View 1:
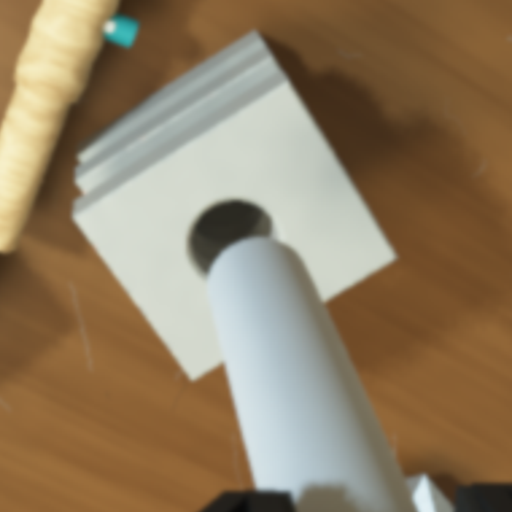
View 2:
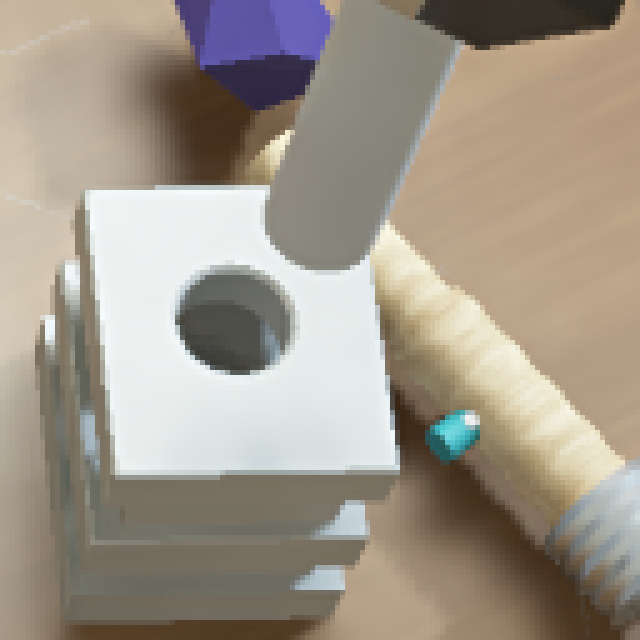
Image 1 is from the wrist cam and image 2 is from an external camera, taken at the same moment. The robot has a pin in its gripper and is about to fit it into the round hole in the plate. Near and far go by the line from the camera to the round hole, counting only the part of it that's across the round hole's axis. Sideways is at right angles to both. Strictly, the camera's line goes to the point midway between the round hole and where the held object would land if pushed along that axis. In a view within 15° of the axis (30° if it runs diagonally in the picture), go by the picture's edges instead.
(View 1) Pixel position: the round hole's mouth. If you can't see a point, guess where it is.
[235, 243]

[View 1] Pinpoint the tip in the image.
[258, 286]

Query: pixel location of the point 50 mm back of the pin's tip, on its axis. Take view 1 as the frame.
[337, 508]

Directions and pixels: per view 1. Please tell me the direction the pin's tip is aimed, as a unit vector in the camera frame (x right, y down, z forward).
[-0.05, -0.49, 0.87]

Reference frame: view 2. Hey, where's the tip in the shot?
[321, 220]

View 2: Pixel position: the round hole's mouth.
[234, 320]

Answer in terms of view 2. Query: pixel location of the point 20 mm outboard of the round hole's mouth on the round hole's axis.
[267, 233]

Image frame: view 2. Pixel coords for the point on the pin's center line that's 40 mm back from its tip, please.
[398, 30]

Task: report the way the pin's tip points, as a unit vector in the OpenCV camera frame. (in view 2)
[-0.03, 0.45, 0.89]

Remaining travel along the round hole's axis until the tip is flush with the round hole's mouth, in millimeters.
27.5 mm

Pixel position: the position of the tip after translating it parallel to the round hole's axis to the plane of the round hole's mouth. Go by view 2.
[273, 340]

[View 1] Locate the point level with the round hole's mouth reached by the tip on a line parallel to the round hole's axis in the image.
[235, 211]

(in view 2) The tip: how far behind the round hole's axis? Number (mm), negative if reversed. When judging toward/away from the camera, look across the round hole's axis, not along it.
-0.6

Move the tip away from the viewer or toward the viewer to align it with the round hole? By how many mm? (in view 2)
away, 0.6 mm

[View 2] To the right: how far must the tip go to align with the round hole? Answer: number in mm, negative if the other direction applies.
-4.7

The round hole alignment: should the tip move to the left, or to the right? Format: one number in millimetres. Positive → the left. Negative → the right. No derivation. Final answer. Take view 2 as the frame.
4.7

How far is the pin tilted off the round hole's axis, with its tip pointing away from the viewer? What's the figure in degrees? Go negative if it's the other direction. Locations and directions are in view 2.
1

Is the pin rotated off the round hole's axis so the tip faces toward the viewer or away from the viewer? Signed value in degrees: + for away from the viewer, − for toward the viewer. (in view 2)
1
